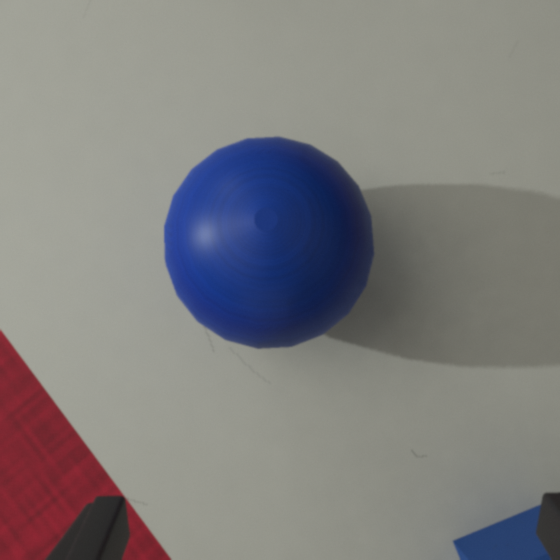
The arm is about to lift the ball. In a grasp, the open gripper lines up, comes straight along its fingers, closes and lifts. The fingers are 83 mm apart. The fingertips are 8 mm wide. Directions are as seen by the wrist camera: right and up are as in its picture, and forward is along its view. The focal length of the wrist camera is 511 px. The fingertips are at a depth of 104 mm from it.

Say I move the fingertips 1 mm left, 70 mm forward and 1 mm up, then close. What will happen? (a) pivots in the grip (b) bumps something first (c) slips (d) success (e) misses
e

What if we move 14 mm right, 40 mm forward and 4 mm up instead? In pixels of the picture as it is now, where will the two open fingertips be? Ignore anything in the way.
(221, 435) and (517, 433)

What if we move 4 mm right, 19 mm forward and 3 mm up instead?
(167, 466) and (512, 463)

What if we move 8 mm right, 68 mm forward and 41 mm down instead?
(211, 544) and (459, 542)

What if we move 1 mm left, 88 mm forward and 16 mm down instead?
(194, 450) and (416, 448)
